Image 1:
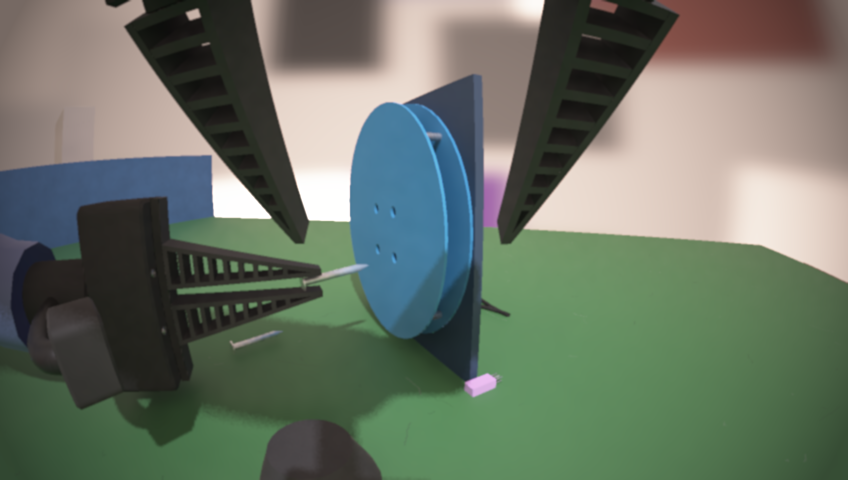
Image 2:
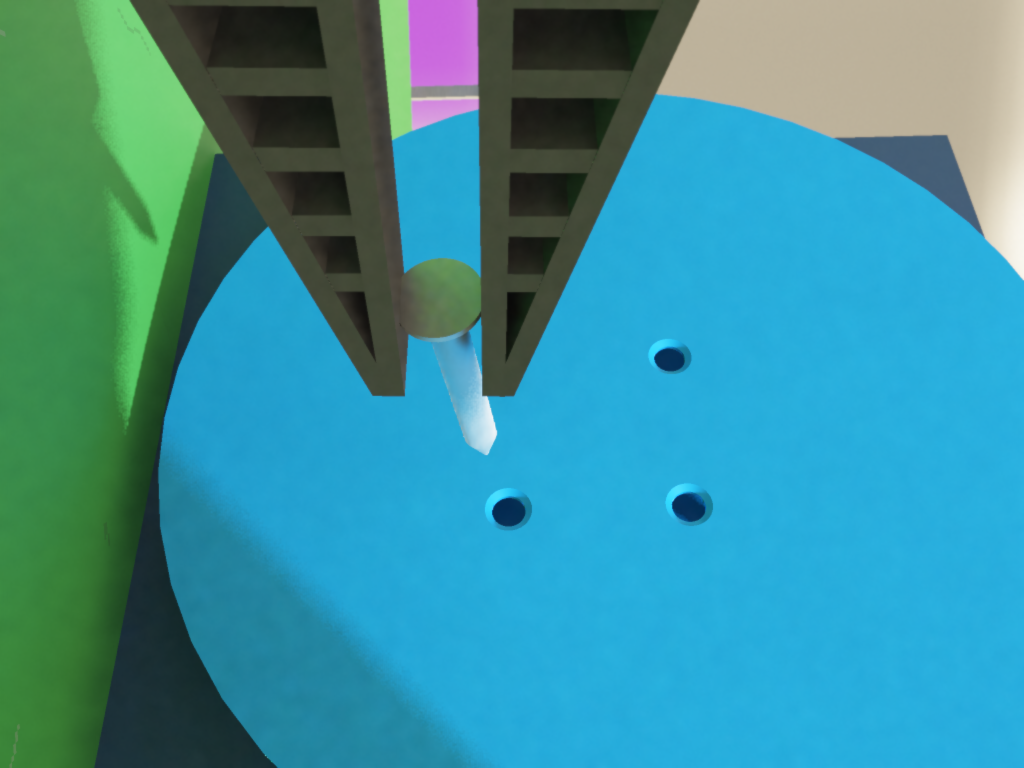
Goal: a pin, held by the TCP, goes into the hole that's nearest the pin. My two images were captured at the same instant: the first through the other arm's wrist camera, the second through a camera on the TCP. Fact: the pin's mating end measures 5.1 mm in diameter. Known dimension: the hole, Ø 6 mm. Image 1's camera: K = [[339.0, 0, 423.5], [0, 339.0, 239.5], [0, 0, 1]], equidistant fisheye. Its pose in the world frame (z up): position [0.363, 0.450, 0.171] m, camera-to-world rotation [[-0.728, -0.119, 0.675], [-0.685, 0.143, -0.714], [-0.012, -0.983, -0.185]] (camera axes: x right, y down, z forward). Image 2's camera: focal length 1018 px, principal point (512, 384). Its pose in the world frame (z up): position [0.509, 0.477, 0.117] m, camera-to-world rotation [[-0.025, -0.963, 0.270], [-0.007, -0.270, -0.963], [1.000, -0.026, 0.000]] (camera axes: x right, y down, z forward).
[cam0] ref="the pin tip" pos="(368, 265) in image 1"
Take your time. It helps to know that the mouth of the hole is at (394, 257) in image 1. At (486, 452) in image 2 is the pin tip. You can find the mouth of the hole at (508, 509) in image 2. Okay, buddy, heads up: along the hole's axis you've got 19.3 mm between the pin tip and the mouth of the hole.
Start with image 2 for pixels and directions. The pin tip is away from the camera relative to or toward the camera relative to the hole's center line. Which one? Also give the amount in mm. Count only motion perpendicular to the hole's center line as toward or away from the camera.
Away, 0.7 mm

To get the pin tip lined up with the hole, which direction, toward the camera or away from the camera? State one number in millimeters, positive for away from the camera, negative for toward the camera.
-0.7

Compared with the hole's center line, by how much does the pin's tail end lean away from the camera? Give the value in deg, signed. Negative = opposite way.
-6

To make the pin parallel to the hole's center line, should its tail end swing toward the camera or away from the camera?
Away
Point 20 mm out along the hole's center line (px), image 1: (367, 260)
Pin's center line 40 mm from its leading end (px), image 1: (313, 279)
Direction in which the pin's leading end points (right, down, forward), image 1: [0.81, -0.20, 0.55]
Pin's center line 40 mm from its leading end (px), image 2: (448, 329)
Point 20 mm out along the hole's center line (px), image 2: (506, 453)
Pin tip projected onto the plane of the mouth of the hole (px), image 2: (489, 506)
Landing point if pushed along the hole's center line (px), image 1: (394, 261)
